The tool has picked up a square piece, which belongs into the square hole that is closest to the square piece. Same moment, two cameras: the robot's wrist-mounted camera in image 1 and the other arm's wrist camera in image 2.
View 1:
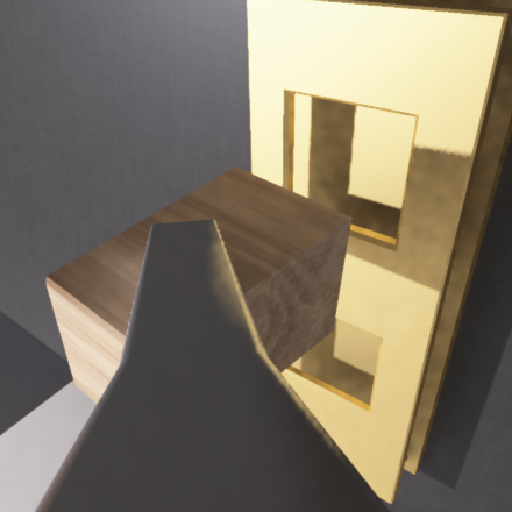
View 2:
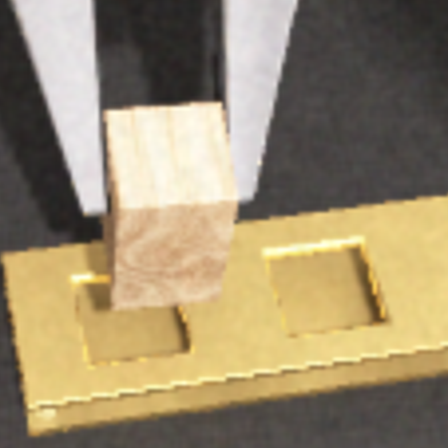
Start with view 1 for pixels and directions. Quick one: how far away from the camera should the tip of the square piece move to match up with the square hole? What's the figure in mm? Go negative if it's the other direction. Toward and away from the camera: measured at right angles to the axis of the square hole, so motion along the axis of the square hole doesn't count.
-4

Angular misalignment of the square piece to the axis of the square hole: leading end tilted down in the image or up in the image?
down

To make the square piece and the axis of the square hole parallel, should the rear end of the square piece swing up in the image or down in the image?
down

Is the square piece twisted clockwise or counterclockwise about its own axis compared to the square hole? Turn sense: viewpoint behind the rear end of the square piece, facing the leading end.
clockwise

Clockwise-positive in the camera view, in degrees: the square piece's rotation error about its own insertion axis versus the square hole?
3.6°

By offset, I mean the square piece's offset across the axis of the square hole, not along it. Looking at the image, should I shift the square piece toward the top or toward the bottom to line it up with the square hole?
Shift it toward the top of the image.

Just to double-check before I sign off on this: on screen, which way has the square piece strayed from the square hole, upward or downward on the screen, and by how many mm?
Downward, 6 mm

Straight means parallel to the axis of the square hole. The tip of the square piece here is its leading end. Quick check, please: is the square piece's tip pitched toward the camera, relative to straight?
Yes

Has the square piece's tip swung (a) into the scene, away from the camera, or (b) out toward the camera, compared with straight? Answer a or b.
b
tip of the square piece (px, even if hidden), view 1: (287, 247)
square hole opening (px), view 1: (340, 171)
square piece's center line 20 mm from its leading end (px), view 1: (215, 298)
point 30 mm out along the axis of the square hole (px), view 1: (247, 240)
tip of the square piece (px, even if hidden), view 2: (159, 261)
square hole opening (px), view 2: (132, 313)
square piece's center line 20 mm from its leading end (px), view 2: (164, 217)
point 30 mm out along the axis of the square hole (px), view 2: (135, 246)
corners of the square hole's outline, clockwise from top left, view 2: (73, 278), (172, 265), (192, 349), (90, 363)
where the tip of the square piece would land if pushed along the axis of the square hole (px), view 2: (156, 305)
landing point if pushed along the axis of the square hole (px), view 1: (344, 202)
